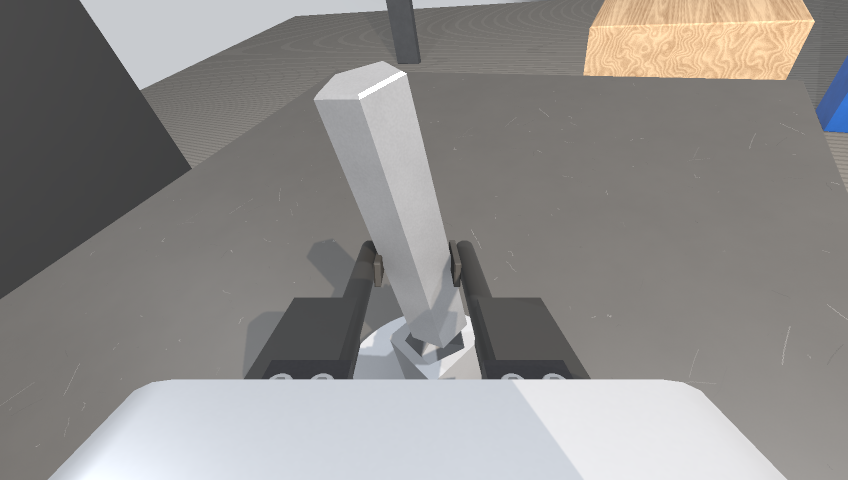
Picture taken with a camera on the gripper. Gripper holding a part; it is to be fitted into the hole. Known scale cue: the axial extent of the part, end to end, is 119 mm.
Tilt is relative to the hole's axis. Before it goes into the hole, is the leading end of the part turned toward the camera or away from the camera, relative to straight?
toward

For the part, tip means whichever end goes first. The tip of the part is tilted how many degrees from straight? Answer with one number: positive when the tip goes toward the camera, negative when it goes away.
+2°

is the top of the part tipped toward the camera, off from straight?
no

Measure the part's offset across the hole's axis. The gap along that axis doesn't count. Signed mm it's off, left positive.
-3 mm

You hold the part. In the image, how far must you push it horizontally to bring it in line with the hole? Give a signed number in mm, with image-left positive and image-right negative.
+3 mm

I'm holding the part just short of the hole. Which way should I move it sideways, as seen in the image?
Left.

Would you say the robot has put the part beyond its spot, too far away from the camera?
No

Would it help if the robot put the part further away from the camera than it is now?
Yes

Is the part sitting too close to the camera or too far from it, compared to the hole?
Too close

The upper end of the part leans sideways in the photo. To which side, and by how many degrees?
Left, 4°

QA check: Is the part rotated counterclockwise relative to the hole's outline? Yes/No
Yes

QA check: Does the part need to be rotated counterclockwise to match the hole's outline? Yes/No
No

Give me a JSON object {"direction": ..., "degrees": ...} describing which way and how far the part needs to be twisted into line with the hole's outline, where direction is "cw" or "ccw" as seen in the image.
{"direction": "cw", "degrees": 20}
